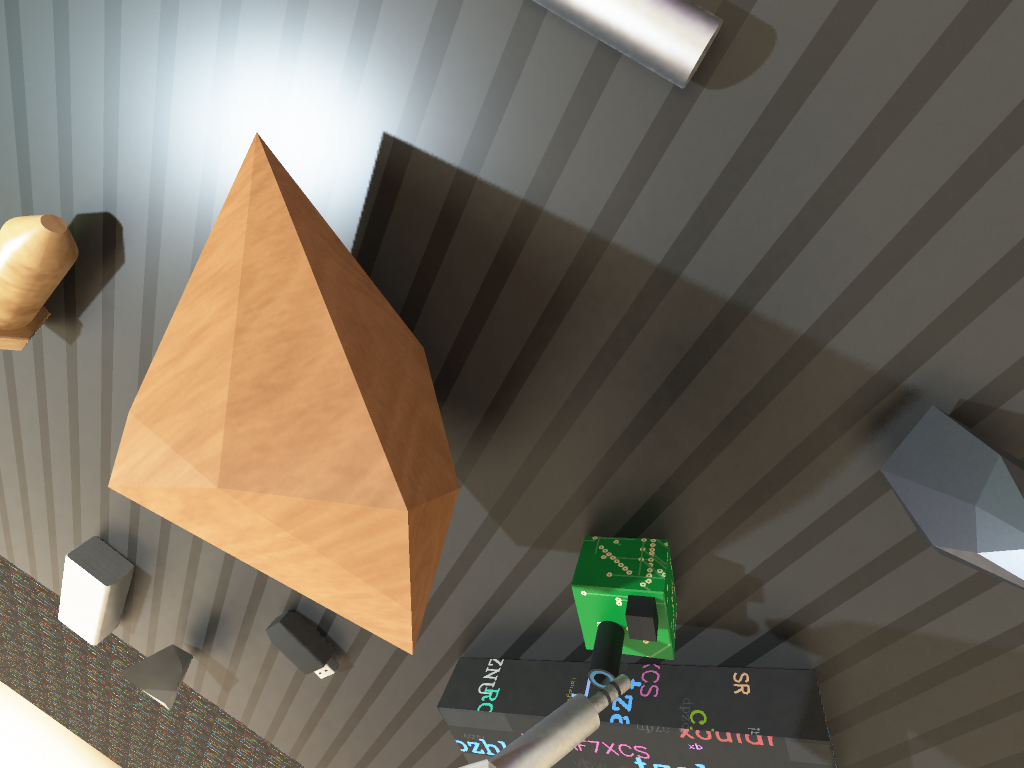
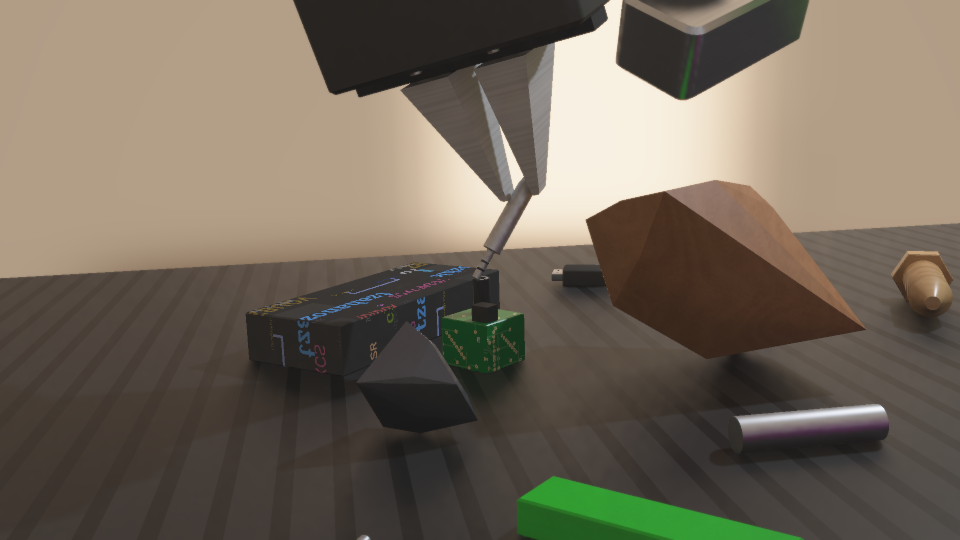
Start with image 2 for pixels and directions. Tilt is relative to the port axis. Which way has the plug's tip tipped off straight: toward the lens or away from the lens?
Toward the lens, by 16°.
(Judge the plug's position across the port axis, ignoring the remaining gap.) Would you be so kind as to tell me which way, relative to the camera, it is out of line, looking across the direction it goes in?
Toward the camera
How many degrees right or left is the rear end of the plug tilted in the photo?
31° right.
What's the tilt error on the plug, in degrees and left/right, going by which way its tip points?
31° left
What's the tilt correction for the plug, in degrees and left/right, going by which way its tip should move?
31° right
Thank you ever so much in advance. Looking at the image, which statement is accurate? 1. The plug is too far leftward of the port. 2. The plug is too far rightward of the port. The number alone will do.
1
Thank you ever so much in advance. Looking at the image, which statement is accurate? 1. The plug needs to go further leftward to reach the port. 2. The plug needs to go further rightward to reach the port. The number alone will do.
2
